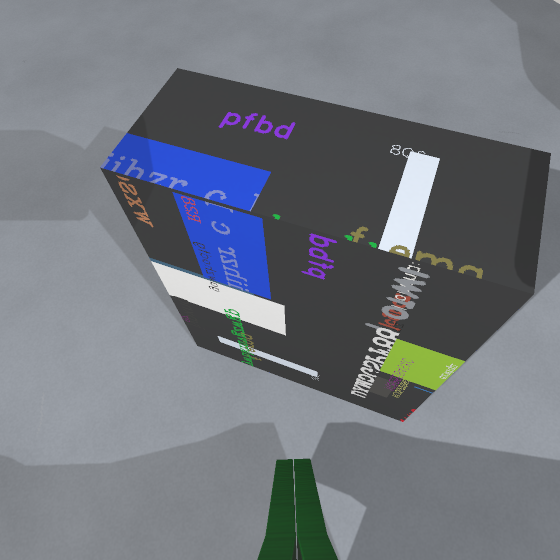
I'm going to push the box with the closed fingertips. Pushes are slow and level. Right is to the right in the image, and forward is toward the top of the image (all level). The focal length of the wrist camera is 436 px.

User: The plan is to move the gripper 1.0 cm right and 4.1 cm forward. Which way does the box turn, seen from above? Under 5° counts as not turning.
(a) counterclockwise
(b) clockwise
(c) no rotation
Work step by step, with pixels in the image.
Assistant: The push goes from [294, 478] to [325, 328].
In the image, it goes mostly up.
The center of mass is at [313, 282]. Projected to the push's height, it's at [310, 329].
The push's line passes right of the center of mass.
Pushing up, right of the center of mass, turns it counterclockwise.
Answer: a
